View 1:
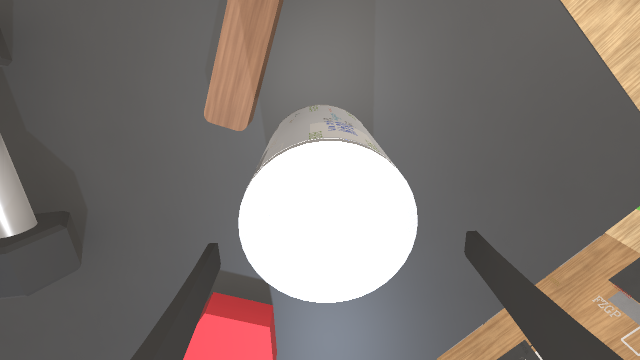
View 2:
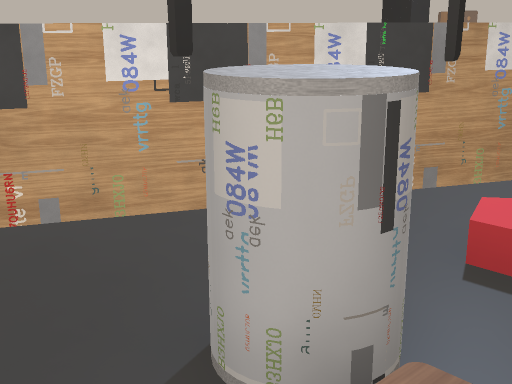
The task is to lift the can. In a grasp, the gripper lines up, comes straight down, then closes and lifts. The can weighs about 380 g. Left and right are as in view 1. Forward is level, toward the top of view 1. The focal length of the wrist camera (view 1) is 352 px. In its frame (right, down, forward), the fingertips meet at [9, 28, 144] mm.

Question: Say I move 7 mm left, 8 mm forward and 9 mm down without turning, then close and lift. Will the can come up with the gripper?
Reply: Yes.

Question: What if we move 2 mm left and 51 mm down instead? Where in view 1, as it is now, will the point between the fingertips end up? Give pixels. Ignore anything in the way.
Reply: [331, 200]

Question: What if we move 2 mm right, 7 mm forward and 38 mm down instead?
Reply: [341, 196]

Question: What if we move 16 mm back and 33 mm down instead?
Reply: [336, 242]
